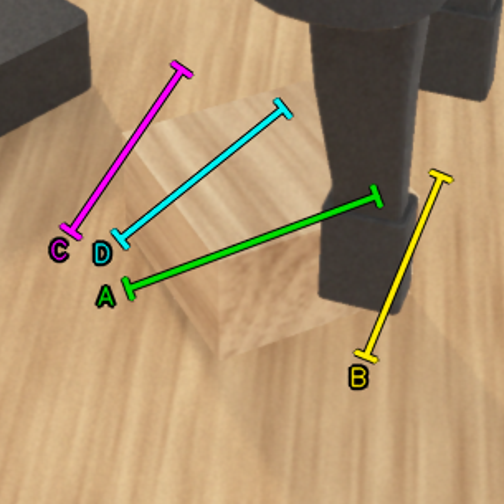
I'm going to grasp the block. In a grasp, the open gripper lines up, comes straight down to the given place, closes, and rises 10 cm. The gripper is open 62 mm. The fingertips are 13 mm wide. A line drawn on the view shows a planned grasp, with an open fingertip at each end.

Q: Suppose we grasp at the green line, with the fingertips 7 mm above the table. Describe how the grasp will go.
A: It's held firmly, and lifts cleanly.
